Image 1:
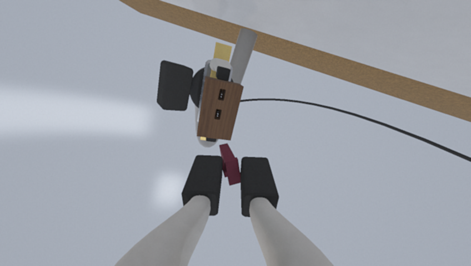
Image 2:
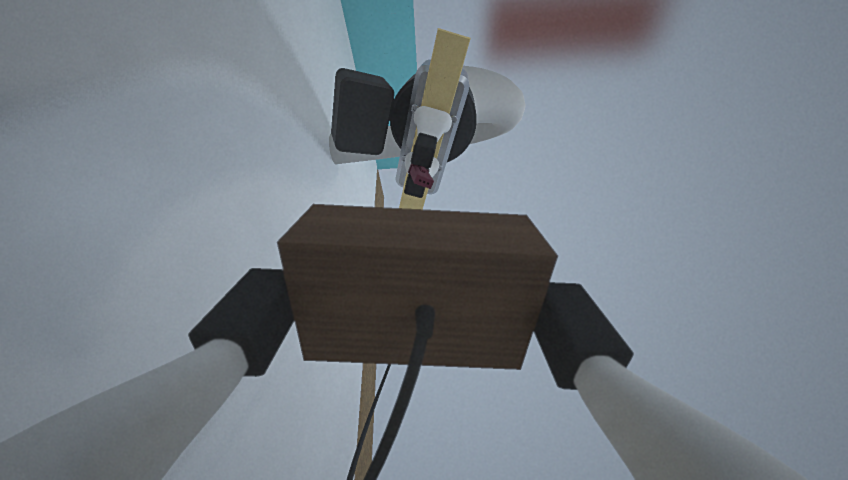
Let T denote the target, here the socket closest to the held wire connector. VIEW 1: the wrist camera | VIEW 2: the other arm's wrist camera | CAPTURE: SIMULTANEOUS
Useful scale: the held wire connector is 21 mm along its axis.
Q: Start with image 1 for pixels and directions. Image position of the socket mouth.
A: (218, 114)

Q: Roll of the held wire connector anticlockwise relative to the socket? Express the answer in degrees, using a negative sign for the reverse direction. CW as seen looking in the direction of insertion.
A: +20

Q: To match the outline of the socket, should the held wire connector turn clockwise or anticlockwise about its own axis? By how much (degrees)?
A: 20 degrees clockwise

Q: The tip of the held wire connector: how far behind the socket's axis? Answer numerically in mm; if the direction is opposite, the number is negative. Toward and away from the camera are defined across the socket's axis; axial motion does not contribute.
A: -1.7

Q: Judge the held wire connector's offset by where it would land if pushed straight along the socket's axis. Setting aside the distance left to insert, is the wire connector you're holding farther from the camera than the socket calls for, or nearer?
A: Nearer

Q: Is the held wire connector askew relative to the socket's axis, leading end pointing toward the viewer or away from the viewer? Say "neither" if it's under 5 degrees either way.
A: away

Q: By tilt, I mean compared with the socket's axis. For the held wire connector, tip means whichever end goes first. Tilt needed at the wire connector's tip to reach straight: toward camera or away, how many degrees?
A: Toward, 8°

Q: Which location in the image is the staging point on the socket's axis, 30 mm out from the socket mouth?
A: (221, 127)

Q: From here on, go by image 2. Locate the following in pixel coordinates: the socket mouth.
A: (425, 262)

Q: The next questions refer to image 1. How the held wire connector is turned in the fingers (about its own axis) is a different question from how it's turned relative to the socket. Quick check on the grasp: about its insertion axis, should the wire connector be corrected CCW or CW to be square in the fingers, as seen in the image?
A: CW

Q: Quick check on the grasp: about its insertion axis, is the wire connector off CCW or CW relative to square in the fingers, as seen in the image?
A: CCW

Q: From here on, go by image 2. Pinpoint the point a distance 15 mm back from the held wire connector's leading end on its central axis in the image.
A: (419, 173)

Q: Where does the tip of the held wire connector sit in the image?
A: (424, 182)

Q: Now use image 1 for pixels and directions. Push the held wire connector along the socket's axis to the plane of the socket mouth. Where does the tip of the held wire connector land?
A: (216, 113)

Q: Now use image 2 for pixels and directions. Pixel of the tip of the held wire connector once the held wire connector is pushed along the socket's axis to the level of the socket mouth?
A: (422, 256)

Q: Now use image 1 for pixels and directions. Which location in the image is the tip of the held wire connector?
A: (224, 151)

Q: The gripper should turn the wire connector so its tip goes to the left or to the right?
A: So the tip goes to the right.

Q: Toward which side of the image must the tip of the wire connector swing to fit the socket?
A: Right

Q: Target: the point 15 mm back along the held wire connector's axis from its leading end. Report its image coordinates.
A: (230, 165)

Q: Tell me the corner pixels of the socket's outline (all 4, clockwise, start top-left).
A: (216, 108), (221, 109), (219, 119), (214, 119)

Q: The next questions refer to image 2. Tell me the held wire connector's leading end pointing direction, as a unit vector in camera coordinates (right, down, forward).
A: [0.15, 0.46, -0.87]

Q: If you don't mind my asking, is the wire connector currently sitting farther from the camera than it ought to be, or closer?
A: closer
